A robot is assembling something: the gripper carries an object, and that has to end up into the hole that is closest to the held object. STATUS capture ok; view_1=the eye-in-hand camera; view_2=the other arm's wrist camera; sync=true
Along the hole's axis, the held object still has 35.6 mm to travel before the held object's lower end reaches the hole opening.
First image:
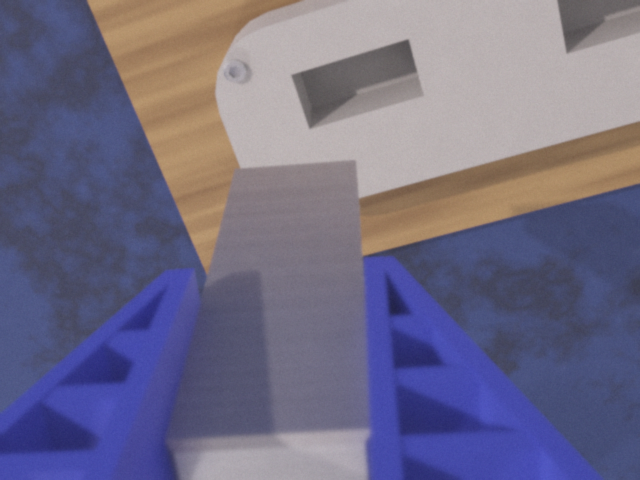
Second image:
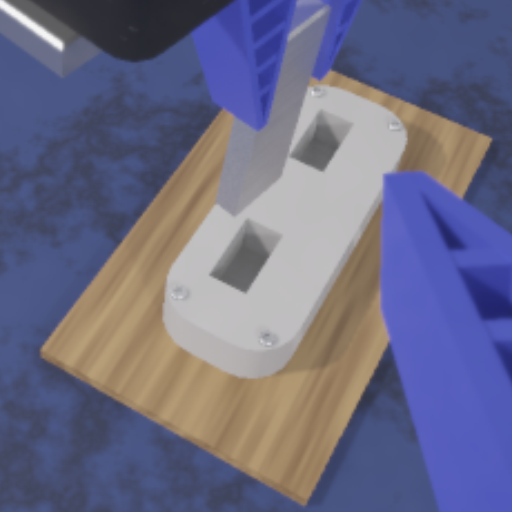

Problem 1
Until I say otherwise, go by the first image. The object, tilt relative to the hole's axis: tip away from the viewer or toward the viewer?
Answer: Toward
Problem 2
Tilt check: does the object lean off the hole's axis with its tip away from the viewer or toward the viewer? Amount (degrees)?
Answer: 2.2 deg toward
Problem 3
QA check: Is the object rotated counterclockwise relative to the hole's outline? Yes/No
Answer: No
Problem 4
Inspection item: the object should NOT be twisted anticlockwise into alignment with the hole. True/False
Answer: False
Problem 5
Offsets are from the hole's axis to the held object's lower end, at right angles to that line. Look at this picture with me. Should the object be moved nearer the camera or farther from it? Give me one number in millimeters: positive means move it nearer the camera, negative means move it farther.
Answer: +3.4 mm
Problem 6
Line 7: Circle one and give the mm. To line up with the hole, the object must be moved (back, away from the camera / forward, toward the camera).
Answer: Forward, toward the camera, 3.4 mm
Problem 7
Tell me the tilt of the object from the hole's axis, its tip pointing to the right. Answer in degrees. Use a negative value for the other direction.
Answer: -0.9
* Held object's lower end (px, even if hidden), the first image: (297, 181)
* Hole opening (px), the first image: (357, 85)
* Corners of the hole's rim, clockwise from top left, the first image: (290, 74), (408, 38), (424, 95), (309, 129)
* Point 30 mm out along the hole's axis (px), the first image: (360, 146)
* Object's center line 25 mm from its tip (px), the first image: (288, 278)
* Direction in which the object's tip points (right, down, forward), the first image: [0.01, -0.49, 0.87]
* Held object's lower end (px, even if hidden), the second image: (248, 191)
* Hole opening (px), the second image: (246, 254)
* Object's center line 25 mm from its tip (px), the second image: (267, 117)
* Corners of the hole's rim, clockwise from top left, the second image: (247, 217), (283, 235), (245, 293), (208, 275)
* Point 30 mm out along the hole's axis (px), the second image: (262, 179)
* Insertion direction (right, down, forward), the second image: [-0.04, 0.64, 0.76]
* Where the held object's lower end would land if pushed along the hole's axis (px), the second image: (230, 280)
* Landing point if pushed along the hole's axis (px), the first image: (308, 101)
